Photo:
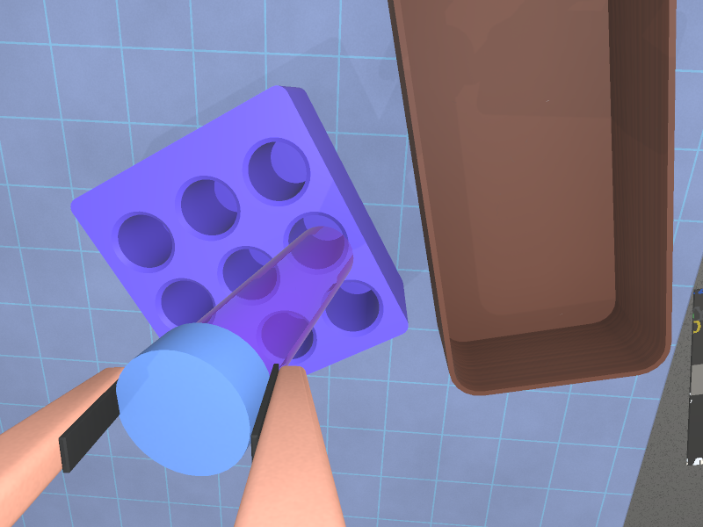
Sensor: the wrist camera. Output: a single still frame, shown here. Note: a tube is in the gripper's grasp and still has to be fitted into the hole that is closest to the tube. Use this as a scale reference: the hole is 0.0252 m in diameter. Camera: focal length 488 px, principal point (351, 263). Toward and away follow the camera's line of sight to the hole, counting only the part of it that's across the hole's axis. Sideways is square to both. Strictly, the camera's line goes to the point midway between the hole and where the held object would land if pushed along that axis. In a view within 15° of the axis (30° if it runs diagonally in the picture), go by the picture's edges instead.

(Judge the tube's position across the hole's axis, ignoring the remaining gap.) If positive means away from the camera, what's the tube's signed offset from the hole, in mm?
-3 mm
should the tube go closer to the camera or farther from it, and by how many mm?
farther from the camera, 3 mm
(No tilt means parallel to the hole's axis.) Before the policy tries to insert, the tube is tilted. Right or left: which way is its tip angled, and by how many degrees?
Right, 9 degrees
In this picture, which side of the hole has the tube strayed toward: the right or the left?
It has strayed toward the right.
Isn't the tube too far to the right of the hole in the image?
Yes
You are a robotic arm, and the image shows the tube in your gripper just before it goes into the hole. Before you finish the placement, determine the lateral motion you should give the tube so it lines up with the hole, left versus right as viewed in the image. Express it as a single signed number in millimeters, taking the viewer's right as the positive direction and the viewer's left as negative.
-5 mm
